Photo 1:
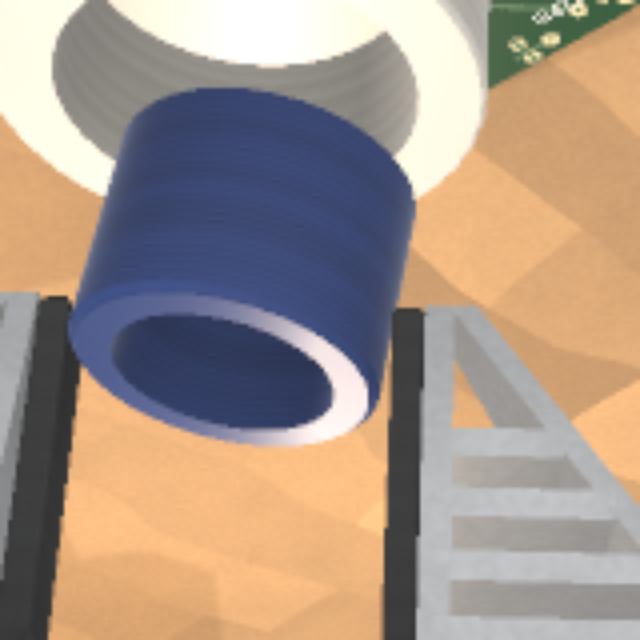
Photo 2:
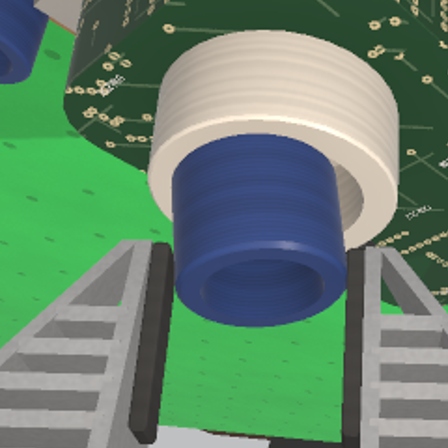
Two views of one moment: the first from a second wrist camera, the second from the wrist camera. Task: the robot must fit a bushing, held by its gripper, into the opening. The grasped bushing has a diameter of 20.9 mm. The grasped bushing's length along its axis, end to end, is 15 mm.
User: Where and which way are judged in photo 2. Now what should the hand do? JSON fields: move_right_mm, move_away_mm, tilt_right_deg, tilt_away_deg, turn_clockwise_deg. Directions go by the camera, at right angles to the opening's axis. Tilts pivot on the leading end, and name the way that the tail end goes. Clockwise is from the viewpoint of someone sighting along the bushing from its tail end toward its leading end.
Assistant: {"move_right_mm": 2.6, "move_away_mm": 6.2, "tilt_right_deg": -8, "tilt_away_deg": 1, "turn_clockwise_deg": 0}
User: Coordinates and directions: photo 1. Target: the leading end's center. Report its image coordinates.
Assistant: x=268, y=186
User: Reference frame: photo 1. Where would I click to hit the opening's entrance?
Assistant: x=237, y=96
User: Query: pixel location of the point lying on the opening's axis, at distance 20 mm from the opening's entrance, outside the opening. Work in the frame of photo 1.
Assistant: x=215, y=357
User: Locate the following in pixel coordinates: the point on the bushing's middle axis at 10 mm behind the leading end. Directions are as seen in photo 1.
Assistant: x=239, y=308
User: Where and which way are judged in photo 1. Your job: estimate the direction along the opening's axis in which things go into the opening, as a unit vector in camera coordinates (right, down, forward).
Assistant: [0.01, -0.92, 0.40]
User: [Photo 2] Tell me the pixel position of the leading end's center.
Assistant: x=255, y=185
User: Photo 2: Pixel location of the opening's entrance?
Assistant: x=274, y=198
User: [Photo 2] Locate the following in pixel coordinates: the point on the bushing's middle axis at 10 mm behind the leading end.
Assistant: x=260, y=253
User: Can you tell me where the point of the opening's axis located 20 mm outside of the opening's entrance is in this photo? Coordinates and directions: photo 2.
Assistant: x=264, y=331
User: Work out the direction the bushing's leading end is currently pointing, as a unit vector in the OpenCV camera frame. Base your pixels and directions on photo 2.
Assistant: [-0.13, -0.91, 0.39]
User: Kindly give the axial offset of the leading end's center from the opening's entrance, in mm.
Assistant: 2.6
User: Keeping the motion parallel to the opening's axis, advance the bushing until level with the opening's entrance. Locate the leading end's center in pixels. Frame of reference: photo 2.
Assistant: x=256, y=169
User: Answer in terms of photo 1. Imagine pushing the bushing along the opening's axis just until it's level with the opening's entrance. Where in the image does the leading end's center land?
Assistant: x=271, y=156
